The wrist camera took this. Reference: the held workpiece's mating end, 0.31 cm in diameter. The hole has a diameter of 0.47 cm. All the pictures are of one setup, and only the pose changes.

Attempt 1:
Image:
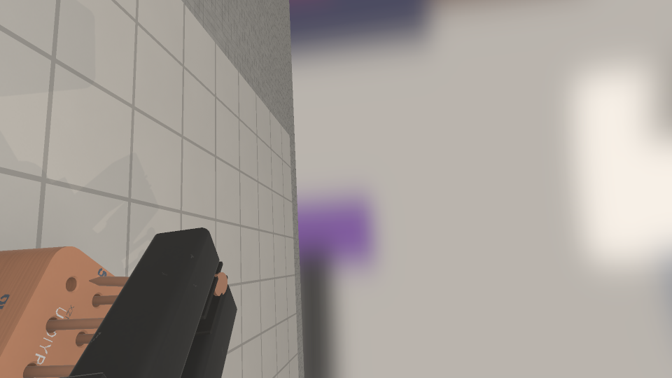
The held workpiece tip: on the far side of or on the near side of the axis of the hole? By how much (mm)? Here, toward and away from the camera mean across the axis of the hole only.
1 mm to the near side
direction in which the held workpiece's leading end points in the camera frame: [-0.96, 0.04, 0.28]

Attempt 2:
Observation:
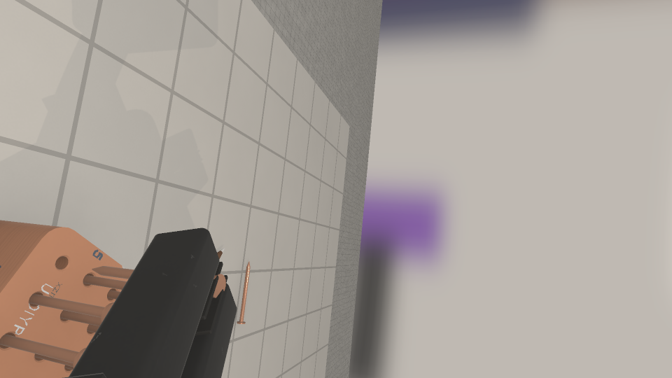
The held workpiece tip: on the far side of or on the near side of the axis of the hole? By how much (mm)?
2 mm to the near side
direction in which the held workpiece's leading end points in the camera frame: [-0.95, -0.03, 0.32]
